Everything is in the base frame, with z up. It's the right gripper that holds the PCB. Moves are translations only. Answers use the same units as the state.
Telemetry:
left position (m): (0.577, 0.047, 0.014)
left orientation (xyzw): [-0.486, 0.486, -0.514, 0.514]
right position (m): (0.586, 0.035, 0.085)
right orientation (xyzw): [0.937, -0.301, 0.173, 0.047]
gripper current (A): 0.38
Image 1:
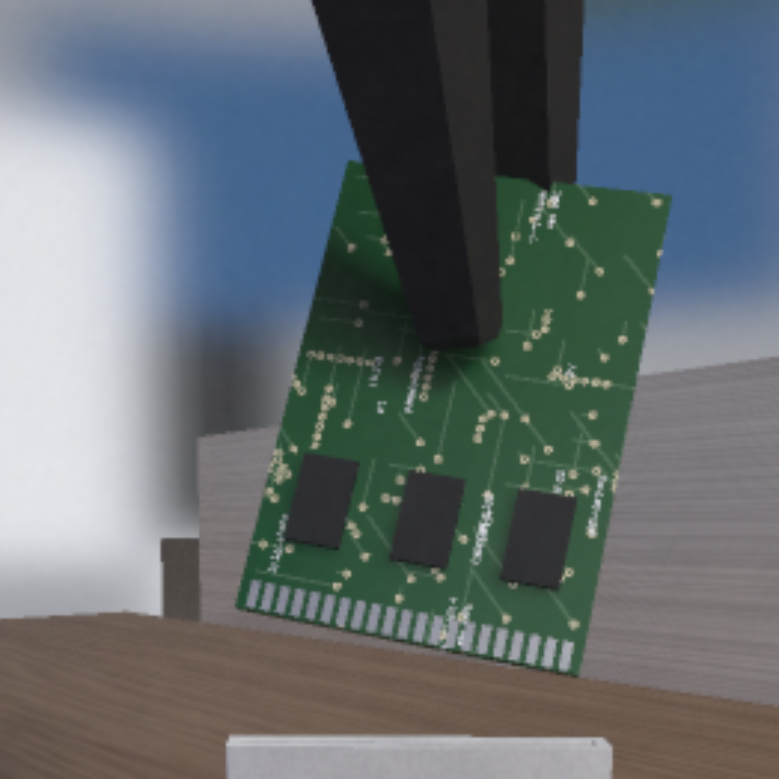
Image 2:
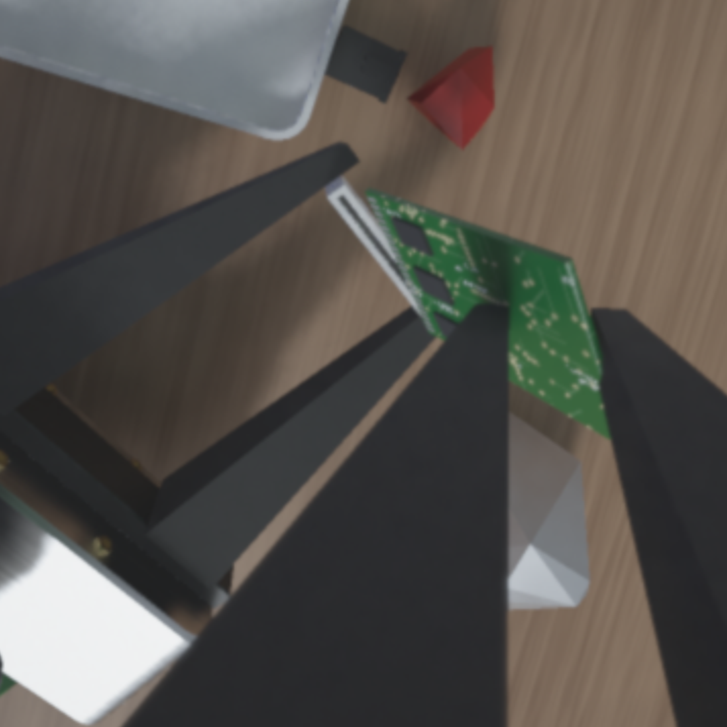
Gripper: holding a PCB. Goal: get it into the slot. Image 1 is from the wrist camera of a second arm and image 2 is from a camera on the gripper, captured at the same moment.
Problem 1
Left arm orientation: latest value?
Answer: [-0.486, 0.486, -0.514, 0.514]
